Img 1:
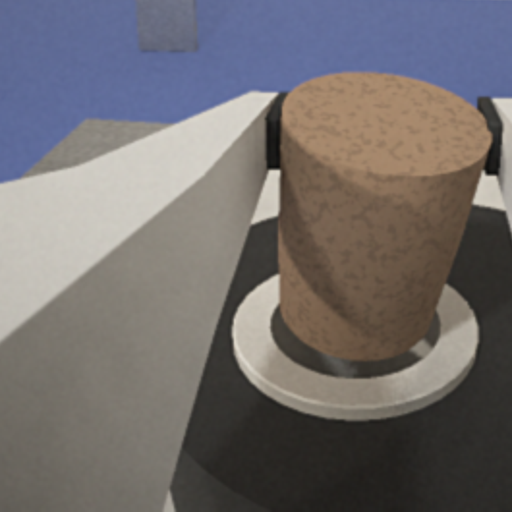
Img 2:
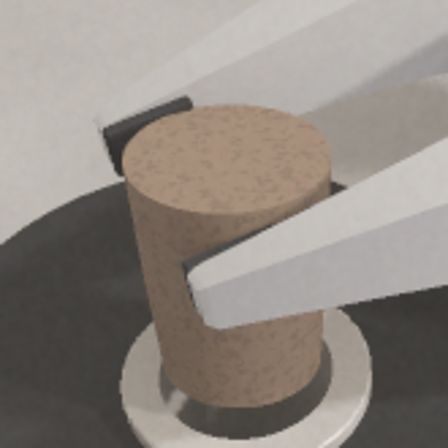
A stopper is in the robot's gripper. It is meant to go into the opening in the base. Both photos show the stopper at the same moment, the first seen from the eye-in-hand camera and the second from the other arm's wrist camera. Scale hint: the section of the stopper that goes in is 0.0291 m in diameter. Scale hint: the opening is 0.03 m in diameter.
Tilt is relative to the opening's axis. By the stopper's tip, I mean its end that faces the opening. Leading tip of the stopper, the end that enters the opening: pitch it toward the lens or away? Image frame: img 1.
Toward the lens

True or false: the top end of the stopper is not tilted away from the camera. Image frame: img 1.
True

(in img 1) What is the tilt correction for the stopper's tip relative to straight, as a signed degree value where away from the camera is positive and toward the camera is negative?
-7°

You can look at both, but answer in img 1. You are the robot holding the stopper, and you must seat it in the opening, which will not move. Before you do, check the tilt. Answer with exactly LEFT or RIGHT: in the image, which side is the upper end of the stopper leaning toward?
RIGHT

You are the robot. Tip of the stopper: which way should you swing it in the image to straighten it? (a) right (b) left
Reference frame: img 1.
a
